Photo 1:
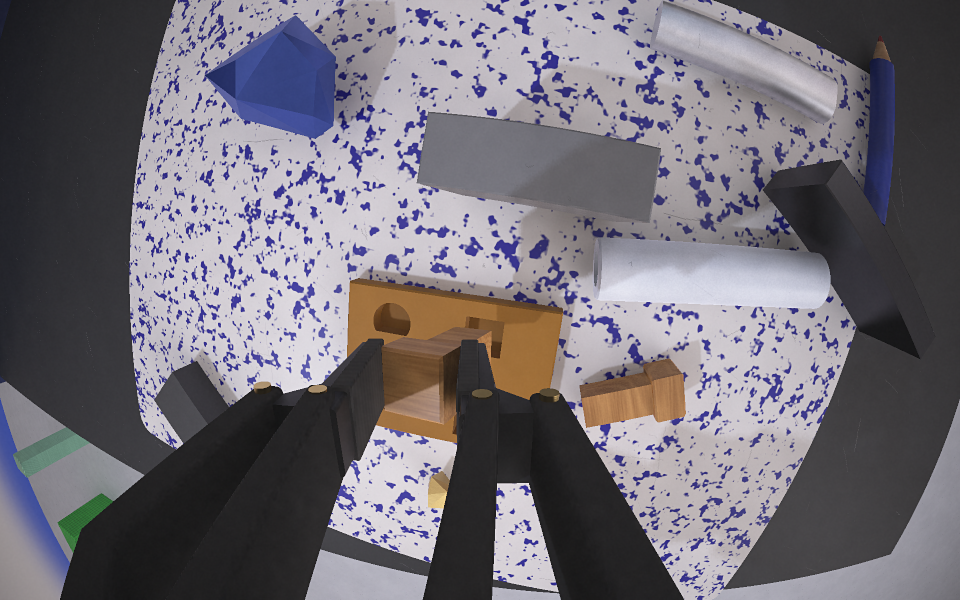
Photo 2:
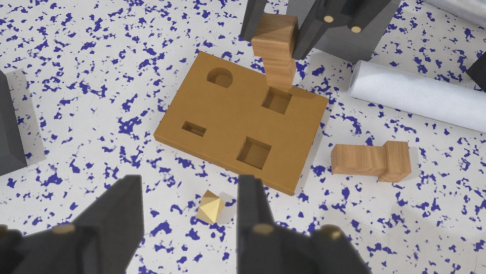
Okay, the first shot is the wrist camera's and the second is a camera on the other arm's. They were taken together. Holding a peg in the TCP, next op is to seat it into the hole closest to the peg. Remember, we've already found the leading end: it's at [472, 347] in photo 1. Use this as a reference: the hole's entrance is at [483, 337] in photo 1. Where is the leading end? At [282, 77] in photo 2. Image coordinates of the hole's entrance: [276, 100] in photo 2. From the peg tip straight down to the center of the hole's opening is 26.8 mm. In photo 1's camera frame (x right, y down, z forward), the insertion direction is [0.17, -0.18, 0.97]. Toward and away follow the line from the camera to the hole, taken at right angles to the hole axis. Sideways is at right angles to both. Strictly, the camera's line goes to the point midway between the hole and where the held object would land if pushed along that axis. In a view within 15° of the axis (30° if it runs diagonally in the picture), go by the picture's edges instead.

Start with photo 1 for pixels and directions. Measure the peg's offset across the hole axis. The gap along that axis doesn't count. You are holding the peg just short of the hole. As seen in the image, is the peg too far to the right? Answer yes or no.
No
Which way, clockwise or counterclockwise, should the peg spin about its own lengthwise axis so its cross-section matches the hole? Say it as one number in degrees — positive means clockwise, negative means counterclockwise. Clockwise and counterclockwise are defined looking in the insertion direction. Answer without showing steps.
6
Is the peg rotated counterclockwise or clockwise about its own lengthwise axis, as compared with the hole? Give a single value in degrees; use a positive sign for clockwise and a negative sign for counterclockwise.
-6
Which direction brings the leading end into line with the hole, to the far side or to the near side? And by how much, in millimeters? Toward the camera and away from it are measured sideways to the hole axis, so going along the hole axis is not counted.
far side, 2.9 mm
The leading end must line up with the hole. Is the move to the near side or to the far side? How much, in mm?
far side, 2.9 mm
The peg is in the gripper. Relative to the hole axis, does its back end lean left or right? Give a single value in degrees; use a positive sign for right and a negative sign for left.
-12
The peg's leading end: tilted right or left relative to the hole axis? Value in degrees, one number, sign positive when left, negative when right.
-12
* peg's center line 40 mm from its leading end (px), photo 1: [425, 376]
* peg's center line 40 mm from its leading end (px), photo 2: [276, 38]
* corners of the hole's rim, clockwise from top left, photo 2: [269, 86], [292, 94], [284, 114], [260, 106]
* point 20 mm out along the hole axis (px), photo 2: [280, 86]
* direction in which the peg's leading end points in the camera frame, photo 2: [0.18, 0.48, 0.86]
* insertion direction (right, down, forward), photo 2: [-0.03, 0.40, 0.91]
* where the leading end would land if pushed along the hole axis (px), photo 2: [277, 96]
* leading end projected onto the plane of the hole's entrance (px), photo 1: [482, 331]
